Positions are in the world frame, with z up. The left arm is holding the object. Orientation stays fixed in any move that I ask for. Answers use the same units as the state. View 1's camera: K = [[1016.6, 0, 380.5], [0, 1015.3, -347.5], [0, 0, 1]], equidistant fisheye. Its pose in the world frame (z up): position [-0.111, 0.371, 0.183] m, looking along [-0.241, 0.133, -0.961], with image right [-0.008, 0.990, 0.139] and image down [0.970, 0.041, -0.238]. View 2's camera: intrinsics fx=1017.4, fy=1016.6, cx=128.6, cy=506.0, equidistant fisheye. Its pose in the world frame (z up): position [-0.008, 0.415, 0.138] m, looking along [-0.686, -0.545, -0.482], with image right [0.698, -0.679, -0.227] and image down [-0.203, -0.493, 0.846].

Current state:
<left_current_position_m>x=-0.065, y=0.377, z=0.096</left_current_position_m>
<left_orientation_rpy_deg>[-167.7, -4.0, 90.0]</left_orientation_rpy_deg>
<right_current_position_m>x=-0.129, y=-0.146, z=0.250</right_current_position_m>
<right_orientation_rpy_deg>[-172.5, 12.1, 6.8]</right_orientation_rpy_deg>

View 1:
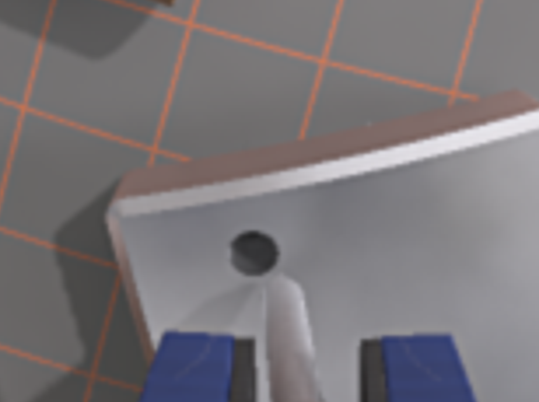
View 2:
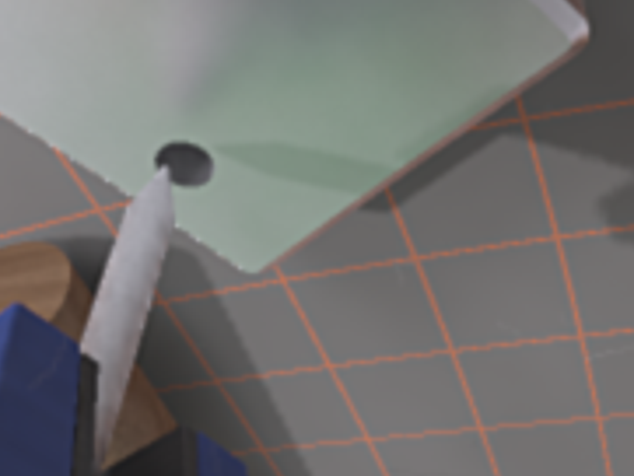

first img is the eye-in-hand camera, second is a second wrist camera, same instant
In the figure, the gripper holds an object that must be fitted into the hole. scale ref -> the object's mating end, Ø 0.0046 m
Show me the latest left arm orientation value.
[-167.7, -4.0, 90.0]

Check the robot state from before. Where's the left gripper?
x=-0.065, y=0.377, z=0.096

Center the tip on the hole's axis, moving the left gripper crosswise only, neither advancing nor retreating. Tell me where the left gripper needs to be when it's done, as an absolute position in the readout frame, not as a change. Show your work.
Now at x=-0.065, y=0.377, z=0.096
Move by x=-0.001, y=-0.003, z=0.000
x: -0.065 - 0.001 = -0.066
y: 0.377 - 0.003 = 0.374
z: 0.096 + 0.000 = 0.096
Answer: x=-0.066, y=0.374, z=0.096

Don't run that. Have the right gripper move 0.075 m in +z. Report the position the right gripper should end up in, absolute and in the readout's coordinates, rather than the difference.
x=-0.129, y=-0.146, z=0.325
